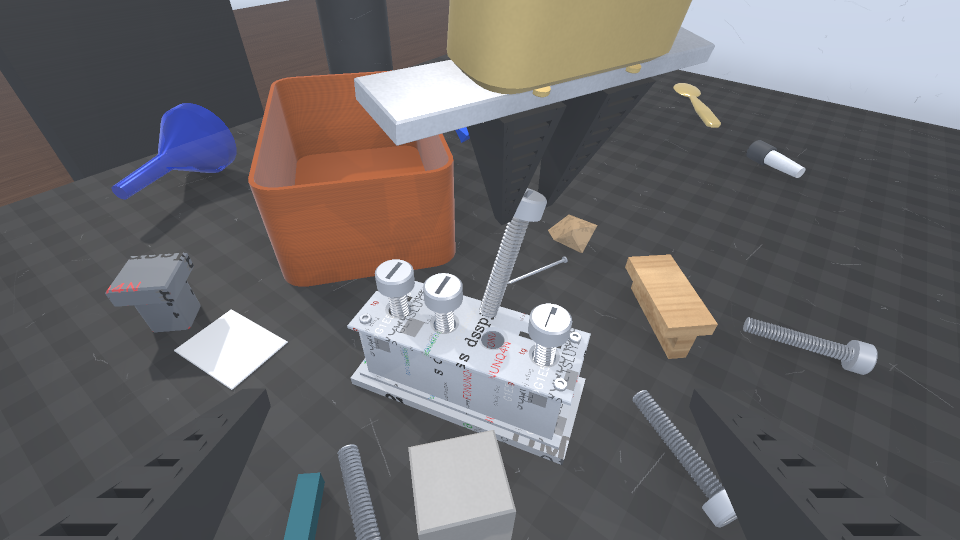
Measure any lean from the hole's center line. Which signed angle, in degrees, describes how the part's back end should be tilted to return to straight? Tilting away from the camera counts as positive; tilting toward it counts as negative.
-14°

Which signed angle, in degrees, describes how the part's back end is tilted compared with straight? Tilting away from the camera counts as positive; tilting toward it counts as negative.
+14°

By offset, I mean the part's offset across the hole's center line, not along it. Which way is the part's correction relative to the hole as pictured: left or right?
Right

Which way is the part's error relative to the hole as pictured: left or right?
Left

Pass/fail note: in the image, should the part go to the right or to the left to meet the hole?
To the right

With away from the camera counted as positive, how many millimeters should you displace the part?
-12.6 mm

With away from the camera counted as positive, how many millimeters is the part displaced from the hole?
12.6 mm

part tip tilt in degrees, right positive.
-14

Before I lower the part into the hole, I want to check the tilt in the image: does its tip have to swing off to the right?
Yes
